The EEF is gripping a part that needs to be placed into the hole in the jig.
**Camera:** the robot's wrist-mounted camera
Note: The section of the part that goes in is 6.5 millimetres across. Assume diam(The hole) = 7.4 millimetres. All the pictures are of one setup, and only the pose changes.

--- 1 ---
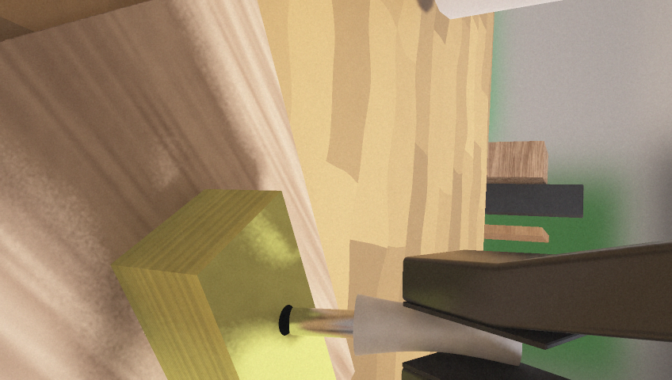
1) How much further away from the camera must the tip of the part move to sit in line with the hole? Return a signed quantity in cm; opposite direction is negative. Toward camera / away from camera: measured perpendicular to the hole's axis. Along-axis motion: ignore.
0.18
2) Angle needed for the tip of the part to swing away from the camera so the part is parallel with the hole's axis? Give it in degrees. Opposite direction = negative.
16
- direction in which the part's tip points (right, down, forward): [-0.99, -0.01, 0.17]

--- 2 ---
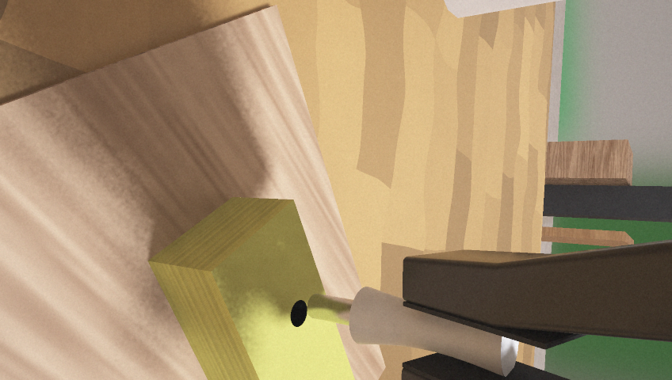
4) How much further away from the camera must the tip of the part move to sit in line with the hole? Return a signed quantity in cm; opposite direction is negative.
0.30
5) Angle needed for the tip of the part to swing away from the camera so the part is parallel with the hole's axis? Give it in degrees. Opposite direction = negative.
1
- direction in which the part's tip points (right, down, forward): [-0.83, -0.02, 0.56]

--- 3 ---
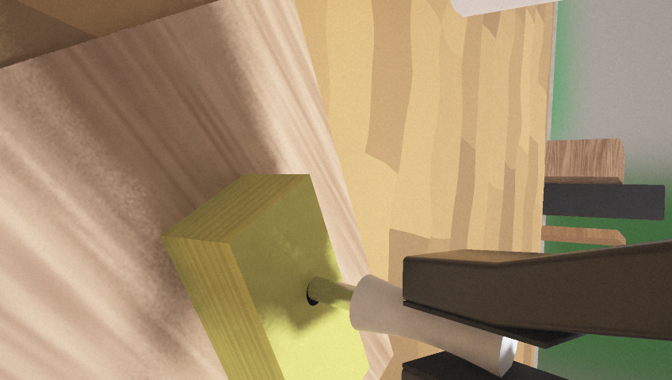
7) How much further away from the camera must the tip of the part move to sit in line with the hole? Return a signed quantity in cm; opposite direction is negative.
0.16
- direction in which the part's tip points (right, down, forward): [-0.82, -0.12, 0.56]
